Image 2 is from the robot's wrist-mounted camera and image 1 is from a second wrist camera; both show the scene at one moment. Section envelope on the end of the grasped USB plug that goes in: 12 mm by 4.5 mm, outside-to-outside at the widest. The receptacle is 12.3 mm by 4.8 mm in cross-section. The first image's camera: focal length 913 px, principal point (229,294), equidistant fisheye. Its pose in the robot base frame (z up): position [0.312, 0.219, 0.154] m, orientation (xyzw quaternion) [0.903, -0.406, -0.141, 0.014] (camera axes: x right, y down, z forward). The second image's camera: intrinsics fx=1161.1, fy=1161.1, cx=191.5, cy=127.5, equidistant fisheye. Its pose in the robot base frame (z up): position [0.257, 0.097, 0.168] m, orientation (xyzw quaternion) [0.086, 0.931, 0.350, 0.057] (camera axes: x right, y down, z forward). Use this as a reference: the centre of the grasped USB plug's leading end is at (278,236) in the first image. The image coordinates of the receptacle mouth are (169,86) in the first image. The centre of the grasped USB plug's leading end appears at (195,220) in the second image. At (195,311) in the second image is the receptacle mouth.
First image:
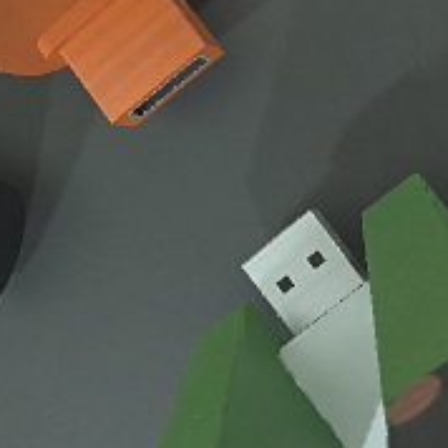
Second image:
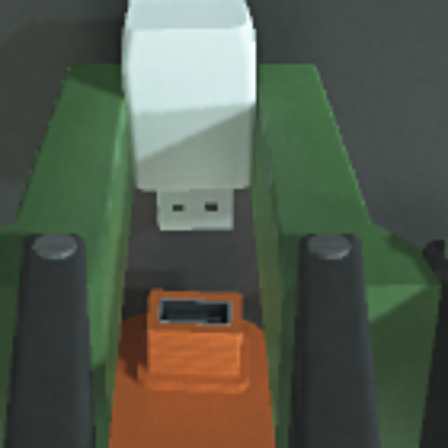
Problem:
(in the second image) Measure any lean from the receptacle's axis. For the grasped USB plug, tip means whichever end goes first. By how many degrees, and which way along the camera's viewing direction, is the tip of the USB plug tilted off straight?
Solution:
3.8° away from the camera
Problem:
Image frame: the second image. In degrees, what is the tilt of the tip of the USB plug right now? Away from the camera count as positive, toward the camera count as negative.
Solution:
+3.8°
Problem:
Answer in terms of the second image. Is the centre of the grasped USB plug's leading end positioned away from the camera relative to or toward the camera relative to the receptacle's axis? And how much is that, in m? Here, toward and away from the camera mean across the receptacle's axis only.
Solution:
toward, 0.0015 m
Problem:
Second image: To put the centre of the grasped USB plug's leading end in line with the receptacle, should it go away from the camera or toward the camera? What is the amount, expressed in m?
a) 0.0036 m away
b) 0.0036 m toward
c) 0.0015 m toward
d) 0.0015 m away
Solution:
d
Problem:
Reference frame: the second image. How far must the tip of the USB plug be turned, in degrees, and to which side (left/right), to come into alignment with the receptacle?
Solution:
2.3 degrees, left
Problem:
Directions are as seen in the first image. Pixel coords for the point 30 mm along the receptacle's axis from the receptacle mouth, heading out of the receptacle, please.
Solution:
(299,262)
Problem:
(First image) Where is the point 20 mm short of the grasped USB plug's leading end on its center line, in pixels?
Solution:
(370,357)
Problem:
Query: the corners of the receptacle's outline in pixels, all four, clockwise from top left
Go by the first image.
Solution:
(129,113), (198,56), (208,60), (141,115)
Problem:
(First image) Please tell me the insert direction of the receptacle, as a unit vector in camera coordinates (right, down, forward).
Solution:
[-0.59, -0.81, 0.03]
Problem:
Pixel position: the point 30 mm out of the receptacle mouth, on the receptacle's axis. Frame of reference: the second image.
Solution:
(197,194)
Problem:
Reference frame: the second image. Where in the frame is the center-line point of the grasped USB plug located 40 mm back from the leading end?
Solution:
(187,34)
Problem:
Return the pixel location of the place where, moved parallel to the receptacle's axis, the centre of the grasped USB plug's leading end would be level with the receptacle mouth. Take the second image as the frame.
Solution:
(194,318)
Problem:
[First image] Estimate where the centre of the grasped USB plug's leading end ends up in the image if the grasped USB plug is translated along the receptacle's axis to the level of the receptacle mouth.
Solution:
(166,85)
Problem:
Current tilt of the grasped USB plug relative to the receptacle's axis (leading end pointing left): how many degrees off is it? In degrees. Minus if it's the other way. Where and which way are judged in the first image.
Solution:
1.4
